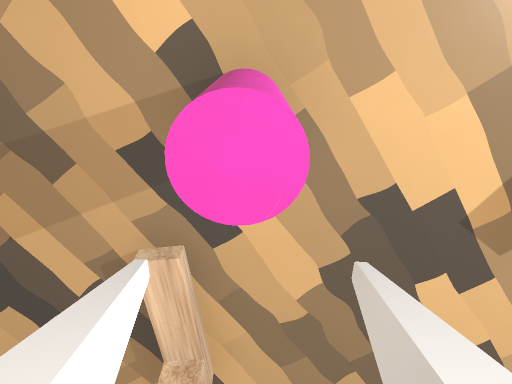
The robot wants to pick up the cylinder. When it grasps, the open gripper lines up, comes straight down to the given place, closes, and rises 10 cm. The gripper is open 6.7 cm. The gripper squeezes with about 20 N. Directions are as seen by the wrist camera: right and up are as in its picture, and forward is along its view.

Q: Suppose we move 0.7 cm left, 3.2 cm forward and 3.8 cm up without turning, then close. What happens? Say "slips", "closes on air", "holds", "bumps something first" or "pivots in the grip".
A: holds

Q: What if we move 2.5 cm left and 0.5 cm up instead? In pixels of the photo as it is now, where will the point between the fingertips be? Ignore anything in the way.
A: [174, 254]

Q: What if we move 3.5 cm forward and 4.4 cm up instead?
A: [252, 149]

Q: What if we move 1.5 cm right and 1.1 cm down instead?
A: [296, 301]

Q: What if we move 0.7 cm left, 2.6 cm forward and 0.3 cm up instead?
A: [234, 245]

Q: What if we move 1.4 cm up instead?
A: [251, 224]

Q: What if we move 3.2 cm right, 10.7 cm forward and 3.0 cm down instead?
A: [301, 274]

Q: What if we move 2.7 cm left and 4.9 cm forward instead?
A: [196, 244]
